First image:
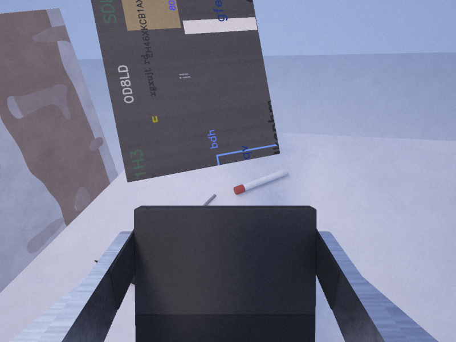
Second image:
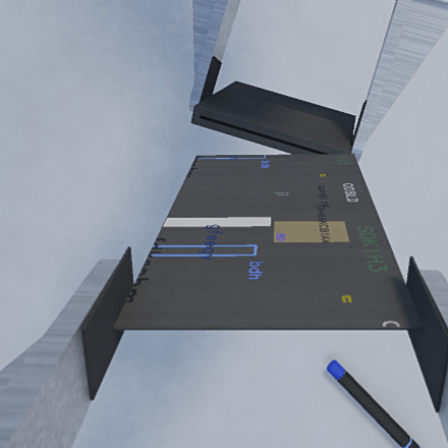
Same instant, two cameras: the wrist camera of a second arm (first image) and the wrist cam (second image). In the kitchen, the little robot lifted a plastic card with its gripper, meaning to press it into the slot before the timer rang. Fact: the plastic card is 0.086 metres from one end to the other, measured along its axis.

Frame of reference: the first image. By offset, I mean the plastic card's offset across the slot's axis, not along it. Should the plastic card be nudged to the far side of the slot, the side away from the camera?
No
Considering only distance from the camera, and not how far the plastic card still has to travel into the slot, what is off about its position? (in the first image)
It is too far from the camera
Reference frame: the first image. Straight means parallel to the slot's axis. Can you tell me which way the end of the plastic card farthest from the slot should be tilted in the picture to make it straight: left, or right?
Right
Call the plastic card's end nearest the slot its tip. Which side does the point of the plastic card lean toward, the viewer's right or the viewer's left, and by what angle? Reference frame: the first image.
The viewer's right, 11°
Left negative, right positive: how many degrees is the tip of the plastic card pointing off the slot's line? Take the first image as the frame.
11°
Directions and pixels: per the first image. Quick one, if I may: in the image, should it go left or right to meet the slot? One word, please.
right
